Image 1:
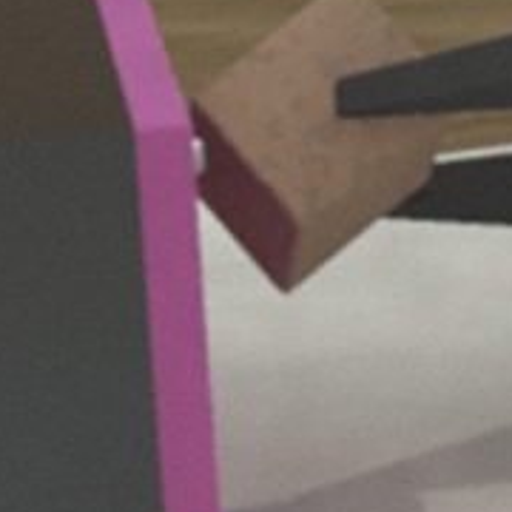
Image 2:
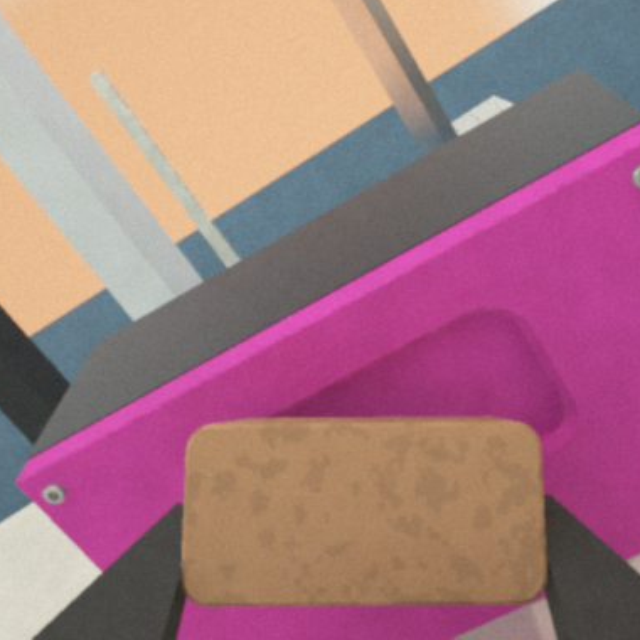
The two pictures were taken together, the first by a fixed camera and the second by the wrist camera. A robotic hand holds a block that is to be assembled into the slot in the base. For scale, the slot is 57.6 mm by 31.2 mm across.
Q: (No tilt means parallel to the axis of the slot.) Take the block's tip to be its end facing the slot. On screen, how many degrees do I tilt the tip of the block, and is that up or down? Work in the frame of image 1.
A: 33°, up
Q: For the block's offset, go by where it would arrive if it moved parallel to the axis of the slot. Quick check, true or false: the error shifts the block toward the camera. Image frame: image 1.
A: True
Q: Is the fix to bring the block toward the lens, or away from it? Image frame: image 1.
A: Away from the lens, 7.8 mm.
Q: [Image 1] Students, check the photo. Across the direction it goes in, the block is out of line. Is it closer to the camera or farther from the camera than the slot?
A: Closer
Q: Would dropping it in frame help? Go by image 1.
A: No
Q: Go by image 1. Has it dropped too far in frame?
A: Yes
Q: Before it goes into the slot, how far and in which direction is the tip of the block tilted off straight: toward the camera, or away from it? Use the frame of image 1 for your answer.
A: 7° toward the camera
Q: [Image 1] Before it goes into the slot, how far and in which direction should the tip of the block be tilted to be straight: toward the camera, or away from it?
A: 7° away from the camera
